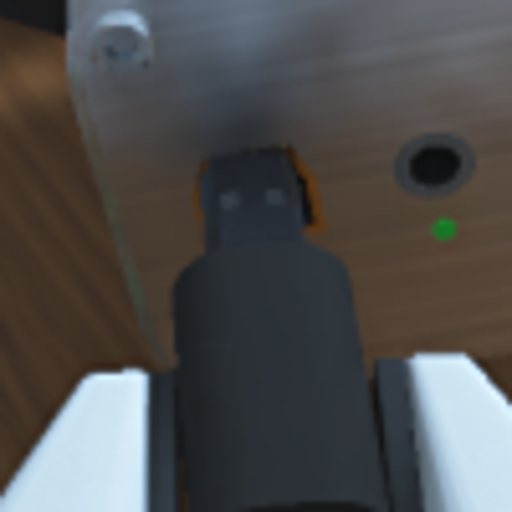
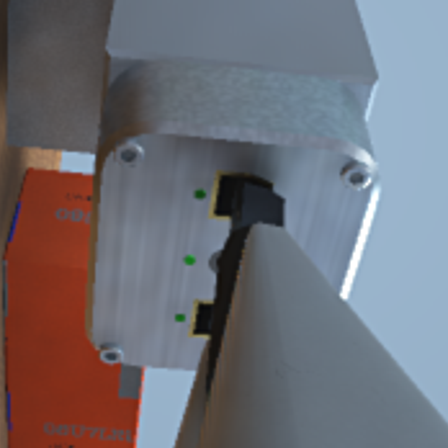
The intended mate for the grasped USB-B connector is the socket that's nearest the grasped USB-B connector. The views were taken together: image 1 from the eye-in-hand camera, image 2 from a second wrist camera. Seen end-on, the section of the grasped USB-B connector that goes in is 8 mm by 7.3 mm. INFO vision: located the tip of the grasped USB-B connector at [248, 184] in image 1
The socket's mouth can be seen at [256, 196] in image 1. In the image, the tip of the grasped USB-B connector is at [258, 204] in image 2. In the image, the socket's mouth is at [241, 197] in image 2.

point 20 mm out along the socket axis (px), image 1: [269, 362]
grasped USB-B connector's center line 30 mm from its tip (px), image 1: [283, 472]
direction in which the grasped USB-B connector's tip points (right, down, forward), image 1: [-0.09, -0.62, 0.78]
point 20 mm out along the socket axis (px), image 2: [245, 283]
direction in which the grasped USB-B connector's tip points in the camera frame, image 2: [0.05, -0.58, 0.81]
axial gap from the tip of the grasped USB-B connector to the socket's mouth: 1.8 mm
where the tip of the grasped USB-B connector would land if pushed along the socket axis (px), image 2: [258, 198]
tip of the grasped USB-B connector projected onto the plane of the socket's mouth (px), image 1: [247, 170]
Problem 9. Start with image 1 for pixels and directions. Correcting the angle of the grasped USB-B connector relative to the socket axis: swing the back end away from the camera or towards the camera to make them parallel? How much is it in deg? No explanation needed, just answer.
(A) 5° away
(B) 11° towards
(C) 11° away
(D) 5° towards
D
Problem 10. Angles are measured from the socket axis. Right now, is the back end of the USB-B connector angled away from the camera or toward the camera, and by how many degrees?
Away from the camera, 5 degrees
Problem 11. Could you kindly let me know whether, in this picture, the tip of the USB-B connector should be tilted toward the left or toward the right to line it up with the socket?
The tip should be tilted toward the right.
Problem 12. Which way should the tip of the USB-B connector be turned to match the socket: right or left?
Right
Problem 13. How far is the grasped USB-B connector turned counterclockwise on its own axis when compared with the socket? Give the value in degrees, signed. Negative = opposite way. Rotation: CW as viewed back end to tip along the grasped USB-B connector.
-8
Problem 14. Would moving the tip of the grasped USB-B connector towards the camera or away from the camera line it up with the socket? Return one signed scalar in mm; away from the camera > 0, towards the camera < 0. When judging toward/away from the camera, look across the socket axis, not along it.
2.8
